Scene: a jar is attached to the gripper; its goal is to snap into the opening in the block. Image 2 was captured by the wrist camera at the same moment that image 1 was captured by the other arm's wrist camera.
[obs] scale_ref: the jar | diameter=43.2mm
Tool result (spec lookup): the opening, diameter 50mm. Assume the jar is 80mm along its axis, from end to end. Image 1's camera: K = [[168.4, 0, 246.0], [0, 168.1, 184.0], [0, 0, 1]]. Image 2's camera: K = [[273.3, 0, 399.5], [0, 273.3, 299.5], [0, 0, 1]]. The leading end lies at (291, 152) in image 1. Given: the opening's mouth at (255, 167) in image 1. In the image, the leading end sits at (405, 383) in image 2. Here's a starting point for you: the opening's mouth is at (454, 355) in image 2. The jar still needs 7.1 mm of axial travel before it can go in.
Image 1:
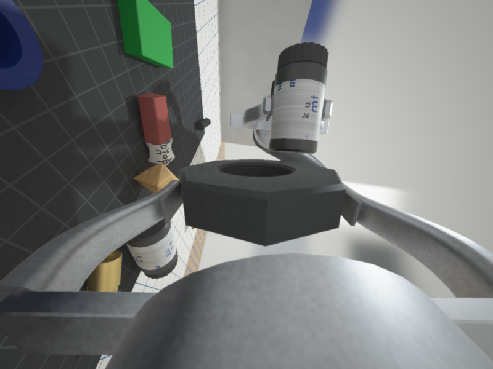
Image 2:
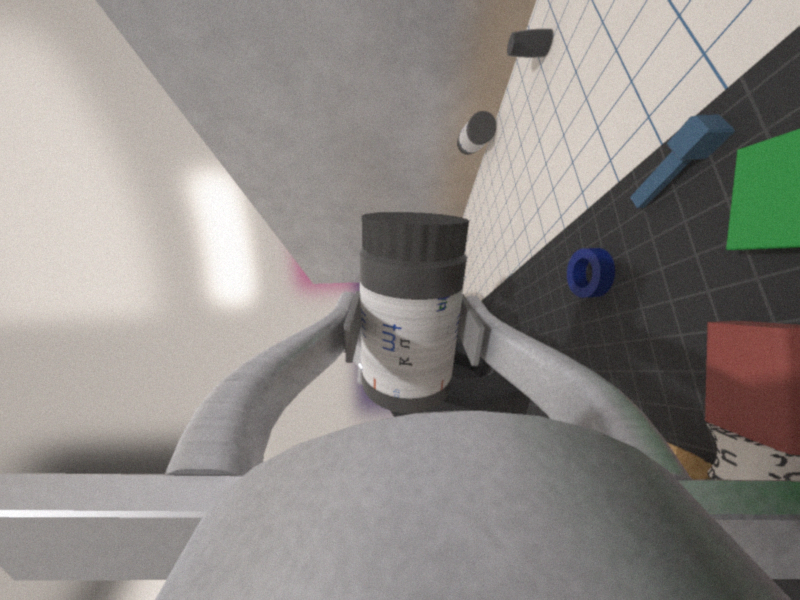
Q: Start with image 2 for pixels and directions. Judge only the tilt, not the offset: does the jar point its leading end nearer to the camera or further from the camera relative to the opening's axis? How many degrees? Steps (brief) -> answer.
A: Leading end at (405, 383)
50 mm back along its center line: (411, 289)
If it were straight, that would be at (416, 286)
The difference has a component of 3.4 px nearer to the camera
At about 0.62 px/mm, that's 3.4 / 0.62 = 5.5 mm
Its back end leans asin(5.5 / 50) = 6° that way, so its leading end points further from the camera
=> Further, 6°
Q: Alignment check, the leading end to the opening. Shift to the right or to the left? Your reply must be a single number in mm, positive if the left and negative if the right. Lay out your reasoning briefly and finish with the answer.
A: Leading end at (405, 383), opening at (454, 355)
Gap along the axis ≈ 7.1 mm
Pushed straight in, it lands at (404, 395)
Its miss has a component of 43.5 px to the left
Scale that way ≈ 1.71 px/mm
Offset = 43.5 / 1.71 = 25.4 mm
=> -25.4
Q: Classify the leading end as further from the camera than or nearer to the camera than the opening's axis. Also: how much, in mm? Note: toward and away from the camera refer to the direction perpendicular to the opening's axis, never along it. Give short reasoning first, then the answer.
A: Image 2: leading end at (405, 383), opening at (454, 355)
Image 1: leading end at (291, 152), opening at (255, 167)
Let g be the gap along the axis, d the offset away from image 2's camera, and s the offset to the right in image 2
s ≈ -25.4 mm
In image 2 it looks -18.3 mm out along the axis: 0.89 g + 0.45 d + 0.03 s = -18.3
In image 1 it looks 15.4 mm out along the axis: 0.98 g - 0.17 d + 0.03 s = 15.4
Solving: g = 7.2 mm, d = -53.3 mm
=> Nearer, 53.3 mm
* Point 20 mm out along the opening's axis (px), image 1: (256, 137)
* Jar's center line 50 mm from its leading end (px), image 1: (298, 95)
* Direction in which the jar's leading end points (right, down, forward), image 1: [-0.07, 0.98, 0.18]
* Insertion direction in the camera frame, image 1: [-0.02, 0.96, 0.27]
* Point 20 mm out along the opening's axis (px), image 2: (459, 327)
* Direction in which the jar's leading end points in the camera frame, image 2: [-0.04, 0.92, 0.39]
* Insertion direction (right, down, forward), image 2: [-0.09, 0.95, 0.30]
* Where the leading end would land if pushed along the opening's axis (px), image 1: (291, 159)
